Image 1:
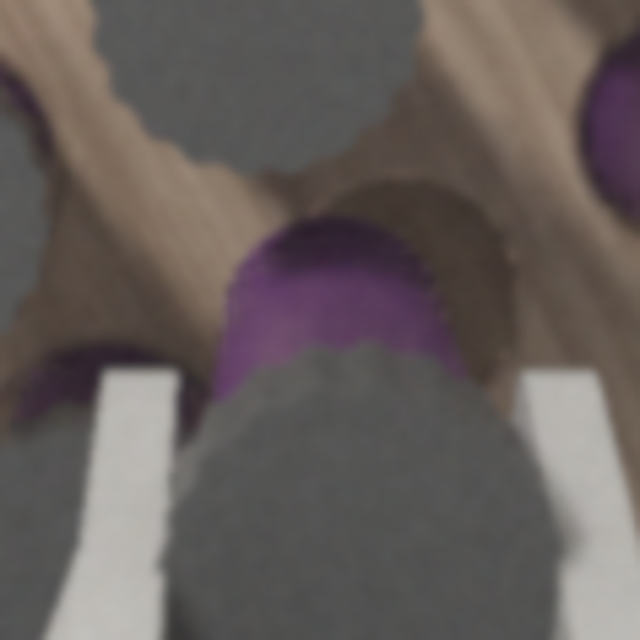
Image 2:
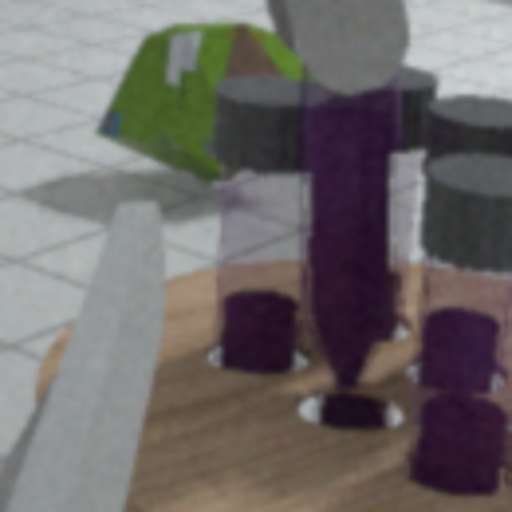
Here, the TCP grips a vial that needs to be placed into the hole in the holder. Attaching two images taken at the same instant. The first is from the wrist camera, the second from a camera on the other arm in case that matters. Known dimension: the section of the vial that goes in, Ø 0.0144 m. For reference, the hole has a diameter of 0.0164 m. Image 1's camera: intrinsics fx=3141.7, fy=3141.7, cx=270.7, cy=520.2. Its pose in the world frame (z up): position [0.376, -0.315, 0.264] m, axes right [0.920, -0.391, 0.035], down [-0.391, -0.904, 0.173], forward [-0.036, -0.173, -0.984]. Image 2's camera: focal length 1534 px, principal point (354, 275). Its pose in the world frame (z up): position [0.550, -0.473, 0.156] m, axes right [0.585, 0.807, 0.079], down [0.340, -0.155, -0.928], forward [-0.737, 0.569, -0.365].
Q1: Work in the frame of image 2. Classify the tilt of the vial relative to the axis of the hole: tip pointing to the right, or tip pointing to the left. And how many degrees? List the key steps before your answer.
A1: Tip at (347, 389)
30 mm back along its center line: (349, 206)
If it were straight, that would be at (362, 208)
The difference has a component of 13.5 px to the left
At about 6.67 px/mm, that's 13.5 / 6.67 = 2.0 mm
Its tail end leans asin(2.0 / 30) = 4° that way, so its tip points to the right
Answer: Right, 4°
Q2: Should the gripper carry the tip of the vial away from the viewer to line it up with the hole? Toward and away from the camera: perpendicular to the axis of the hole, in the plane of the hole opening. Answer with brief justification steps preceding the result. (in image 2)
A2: Tip at (347, 389), hole at (351, 405)
Gap along the axis ≈ 0.3 mm
Pushed straight in, it lands at (347, 390)
Its miss has a component of 14.1 px away from the viewer
Scale that way ≈ 2.83 px/mm
Offset = 14.1 / 2.83 = 5.0 mm
Answer: No
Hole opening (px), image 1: (402, 298)
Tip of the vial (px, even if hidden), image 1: (328, 293)
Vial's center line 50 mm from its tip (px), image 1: (345, 448)
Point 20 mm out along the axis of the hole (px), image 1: (427, 332)
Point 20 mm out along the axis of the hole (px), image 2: (362, 284)
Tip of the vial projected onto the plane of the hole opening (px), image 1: (328, 293)
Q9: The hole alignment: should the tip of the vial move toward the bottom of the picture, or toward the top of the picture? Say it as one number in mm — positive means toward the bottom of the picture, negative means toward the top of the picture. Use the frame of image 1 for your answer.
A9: 0.4
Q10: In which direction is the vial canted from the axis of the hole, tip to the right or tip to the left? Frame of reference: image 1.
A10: Right
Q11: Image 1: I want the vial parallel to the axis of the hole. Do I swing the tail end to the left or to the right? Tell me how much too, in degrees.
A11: Right, 2°
